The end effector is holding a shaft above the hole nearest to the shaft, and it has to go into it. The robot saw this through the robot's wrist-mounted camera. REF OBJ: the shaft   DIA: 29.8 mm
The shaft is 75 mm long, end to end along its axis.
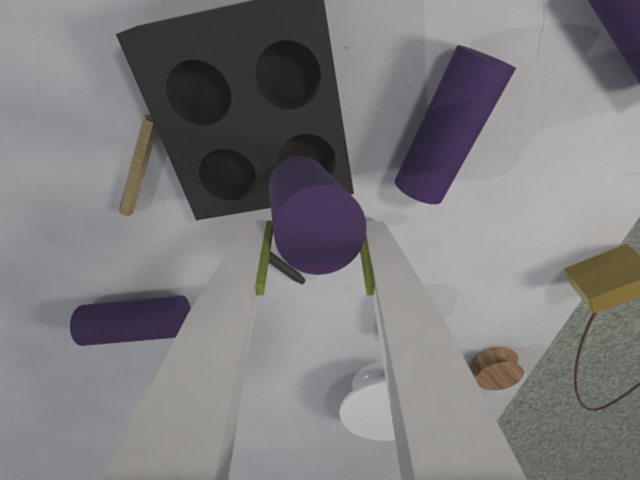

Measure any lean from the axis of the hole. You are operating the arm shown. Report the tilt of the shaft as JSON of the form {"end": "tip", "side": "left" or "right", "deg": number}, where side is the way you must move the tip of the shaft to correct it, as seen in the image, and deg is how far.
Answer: {"end": "tip", "side": "right", "deg": 6}

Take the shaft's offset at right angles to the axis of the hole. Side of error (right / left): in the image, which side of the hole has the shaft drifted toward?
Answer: Left

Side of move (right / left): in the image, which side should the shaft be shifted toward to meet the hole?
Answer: Right

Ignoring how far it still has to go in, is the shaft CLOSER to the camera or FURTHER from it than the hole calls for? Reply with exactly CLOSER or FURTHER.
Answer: FURTHER

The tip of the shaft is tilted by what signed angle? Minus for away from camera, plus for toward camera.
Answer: -17°

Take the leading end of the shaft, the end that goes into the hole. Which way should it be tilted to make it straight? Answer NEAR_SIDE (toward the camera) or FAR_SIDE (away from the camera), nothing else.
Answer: NEAR_SIDE
